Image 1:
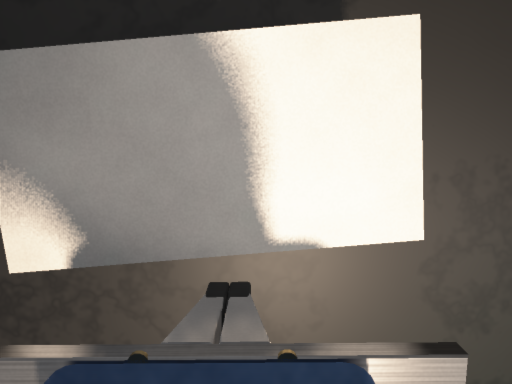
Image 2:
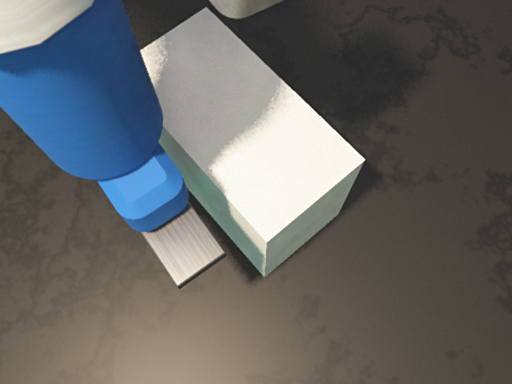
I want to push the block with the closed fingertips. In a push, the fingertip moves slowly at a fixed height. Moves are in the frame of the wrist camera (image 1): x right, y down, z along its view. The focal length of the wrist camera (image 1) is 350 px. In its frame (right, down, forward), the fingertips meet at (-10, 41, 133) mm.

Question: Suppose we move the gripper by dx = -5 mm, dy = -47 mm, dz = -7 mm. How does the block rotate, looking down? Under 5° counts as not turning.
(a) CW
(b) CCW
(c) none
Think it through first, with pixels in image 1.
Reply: The push goes from (229, 300) to (216, 175).
In image 1, it goes mostly up.
The center of mass is at (219, 147). Projected to the push's height, it's at (215, 148).
The push's line passes through the center of mass.
Pushing up, through the center of mass, slides it with almost no turn.
Answer: c

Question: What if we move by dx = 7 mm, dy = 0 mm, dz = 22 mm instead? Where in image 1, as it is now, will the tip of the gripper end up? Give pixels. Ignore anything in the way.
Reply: (248, 285)

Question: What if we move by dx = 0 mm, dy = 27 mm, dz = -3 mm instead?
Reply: (229, 374)

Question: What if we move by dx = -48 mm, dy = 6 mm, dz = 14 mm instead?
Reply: (117, 304)

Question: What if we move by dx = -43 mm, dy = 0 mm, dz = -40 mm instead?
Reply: (56, 348)
